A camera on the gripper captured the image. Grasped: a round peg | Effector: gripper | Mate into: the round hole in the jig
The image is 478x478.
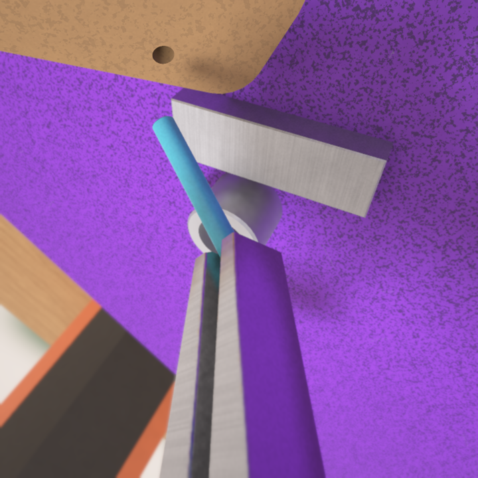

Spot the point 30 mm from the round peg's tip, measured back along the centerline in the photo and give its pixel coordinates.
(213,218)
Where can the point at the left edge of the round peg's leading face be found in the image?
(153,126)
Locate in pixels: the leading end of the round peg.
(162,122)
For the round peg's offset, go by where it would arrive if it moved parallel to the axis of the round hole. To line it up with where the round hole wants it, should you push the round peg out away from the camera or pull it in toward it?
Push out
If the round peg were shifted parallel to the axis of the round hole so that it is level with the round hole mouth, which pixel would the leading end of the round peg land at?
(148,51)
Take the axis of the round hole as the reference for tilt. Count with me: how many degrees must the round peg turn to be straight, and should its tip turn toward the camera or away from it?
11.0 degrees, away from the camera.
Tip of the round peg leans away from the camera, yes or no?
No
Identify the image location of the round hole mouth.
(163,55)
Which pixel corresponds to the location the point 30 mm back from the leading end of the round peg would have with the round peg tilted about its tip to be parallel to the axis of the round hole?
(182,220)
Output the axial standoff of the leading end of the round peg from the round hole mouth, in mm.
26 mm
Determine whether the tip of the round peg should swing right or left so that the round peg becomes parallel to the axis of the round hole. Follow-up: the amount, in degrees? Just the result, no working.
right, 15.1 deg
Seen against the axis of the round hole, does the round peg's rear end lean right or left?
right
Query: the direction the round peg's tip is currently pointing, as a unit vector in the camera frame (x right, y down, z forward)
[-0.47, -0.87, 0.14]
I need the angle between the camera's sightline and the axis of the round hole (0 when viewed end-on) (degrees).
42.5 deg
